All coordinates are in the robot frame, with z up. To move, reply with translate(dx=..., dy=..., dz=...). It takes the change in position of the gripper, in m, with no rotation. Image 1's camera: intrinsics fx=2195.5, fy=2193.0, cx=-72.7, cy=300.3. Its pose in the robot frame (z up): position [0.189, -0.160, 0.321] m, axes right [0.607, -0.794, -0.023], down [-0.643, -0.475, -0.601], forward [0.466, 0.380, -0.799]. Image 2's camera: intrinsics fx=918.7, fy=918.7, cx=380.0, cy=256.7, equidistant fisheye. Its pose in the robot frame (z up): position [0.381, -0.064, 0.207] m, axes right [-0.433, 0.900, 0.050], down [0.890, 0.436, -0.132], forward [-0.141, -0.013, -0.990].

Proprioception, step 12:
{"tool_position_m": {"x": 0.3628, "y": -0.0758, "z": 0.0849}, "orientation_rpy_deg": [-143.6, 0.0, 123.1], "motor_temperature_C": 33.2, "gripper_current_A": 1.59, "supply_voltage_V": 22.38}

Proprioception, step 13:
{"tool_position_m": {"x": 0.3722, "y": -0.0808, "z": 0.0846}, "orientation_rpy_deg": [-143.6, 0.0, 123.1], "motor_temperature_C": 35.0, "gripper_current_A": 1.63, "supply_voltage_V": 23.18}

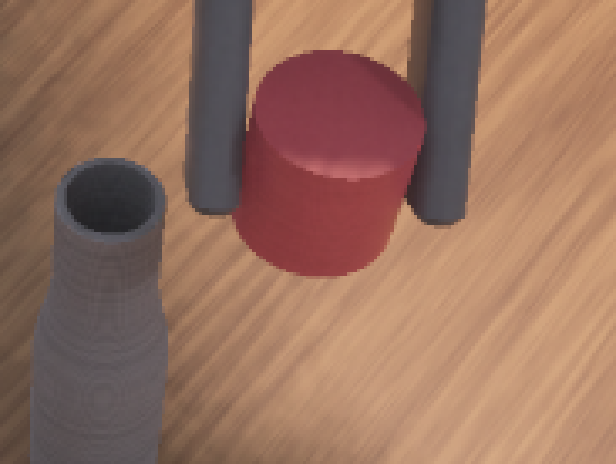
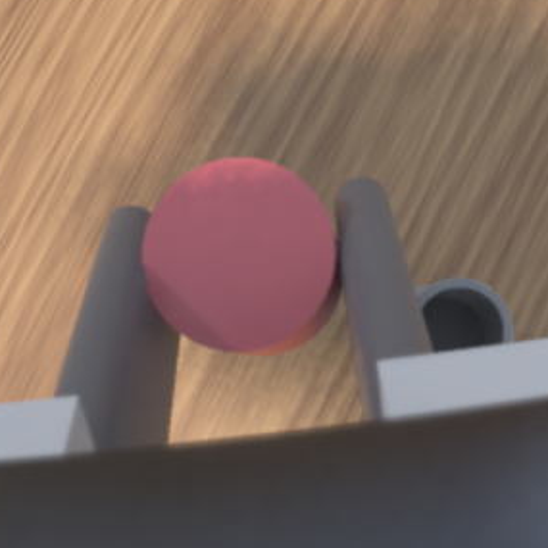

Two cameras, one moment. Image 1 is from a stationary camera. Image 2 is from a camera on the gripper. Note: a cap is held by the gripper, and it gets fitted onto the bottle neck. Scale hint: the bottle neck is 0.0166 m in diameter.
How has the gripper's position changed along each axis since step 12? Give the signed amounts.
{"x": 0.0094, "y": -0.0050, "z": -0.0003}
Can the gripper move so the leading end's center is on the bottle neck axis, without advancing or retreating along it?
translate(dx=-0.0060, dy=0.0293, dz=0.0000)
